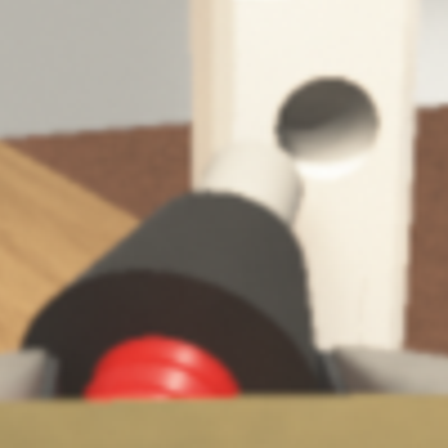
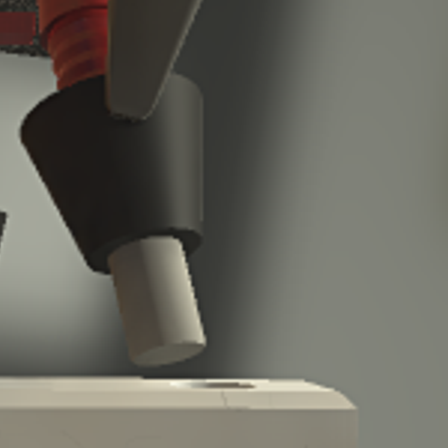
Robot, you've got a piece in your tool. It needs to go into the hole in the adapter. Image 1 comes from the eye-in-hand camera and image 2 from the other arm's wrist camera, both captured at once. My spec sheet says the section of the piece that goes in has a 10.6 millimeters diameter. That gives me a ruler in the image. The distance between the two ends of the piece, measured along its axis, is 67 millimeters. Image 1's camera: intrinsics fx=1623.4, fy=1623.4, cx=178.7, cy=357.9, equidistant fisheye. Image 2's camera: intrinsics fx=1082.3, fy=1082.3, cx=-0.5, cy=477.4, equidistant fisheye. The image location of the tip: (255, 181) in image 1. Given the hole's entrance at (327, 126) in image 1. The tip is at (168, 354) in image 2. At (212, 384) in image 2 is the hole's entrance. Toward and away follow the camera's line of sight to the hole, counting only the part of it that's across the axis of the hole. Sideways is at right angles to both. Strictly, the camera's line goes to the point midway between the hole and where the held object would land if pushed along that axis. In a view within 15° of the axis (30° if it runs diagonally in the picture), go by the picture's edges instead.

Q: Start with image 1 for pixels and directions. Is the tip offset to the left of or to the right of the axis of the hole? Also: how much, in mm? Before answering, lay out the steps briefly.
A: Tip at (255, 181), hole at (327, 126)
Gap along the axis ≈ 3.5 mm
Pushed straight in, it lands at (251, 170)
Its miss has a component of 87.4 px left
Scale that way ≈ 9.4 px/mm
Offset = 87.4 / 9.4 = 9.3 mm
=> 9.3 mm left

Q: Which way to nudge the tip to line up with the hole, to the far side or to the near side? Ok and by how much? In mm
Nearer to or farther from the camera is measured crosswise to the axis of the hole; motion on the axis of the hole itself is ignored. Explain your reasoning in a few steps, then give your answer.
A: Image 1: tip at (255, 181), hole at (327, 126)
Image 2: tip at (168, 354), hole at (212, 384)
Let g be the gap along the axis, d the offset away from image 1's camera, and s the offset to the right in image 1
s ≈ -9.3 mm
In image 1 it looks 1.5 mm out along the axis: 0.37 g + 0.93 d + 0.07 s = 1.5
In image 2 it looks 4.0 mm out along the axis: 1.0 g - 0.05 d - 0.06 s = 4.0
Solving: g = 3.5 mm, d = 0.9 mm
=> 0.9 mm to the near side

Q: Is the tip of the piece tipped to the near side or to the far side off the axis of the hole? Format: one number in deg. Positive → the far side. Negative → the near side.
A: -2

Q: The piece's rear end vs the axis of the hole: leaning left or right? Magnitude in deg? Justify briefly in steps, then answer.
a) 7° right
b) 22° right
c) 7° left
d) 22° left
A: Tip at (255, 181)
30 mm back along its center line: (187, 353)
If it were straight, that would be at (301, 304)
The difference has a component of 126.7 px left
At about 11.22 px/mm, that's 126.7 / 11.22 = 11.3 mm
Its rear end leans asin(11.3 / 30) = 22° that way, so its tip points right
=> d
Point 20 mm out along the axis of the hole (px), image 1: (364, 195)
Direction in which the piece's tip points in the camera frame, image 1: [0.24, -0.60, 0.76]
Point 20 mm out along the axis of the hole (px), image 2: (214, 231)
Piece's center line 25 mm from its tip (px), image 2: (129, 190)
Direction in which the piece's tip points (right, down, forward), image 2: [0.18, 0.97, -0.17]
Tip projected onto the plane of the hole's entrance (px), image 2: (168, 379)

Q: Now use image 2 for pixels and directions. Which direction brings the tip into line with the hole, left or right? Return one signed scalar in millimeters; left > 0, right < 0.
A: -6.0

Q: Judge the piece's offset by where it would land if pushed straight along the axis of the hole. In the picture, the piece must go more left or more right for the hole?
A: More right
